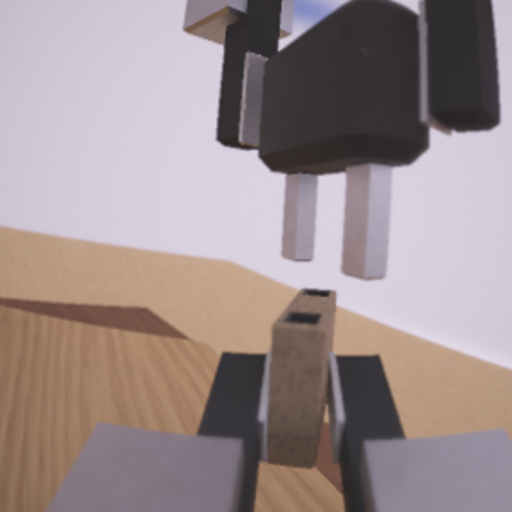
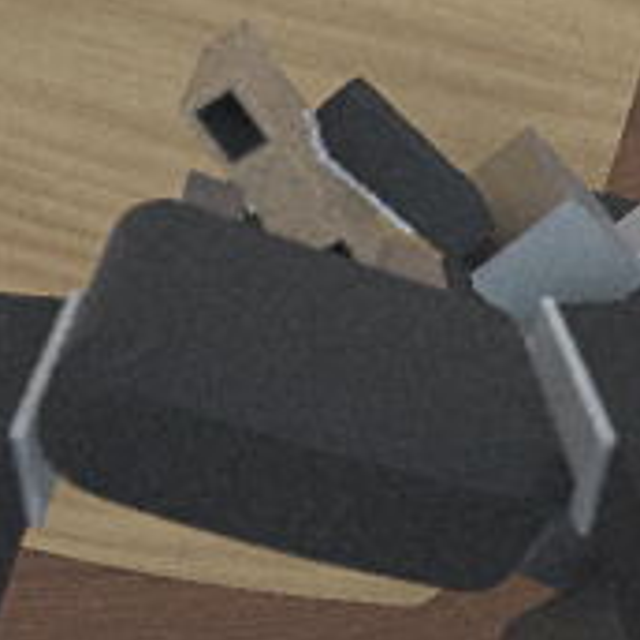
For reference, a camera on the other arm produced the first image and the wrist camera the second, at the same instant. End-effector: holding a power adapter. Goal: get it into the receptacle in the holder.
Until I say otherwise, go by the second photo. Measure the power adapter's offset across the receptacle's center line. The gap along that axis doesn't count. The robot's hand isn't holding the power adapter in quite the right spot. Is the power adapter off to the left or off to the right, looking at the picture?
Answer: It's off to the right.
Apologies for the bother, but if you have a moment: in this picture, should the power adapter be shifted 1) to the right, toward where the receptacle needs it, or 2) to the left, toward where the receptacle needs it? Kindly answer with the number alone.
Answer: 2
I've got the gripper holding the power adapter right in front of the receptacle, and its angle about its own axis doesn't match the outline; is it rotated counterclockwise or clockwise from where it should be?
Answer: It's rotated 35° counterclockwise from where it should be.
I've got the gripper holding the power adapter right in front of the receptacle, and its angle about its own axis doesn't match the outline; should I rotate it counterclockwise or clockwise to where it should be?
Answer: Rotate it 35° clockwise.
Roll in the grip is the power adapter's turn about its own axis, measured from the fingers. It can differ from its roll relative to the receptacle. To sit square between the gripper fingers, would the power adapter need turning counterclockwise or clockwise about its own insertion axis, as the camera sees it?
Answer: Counterclockwise
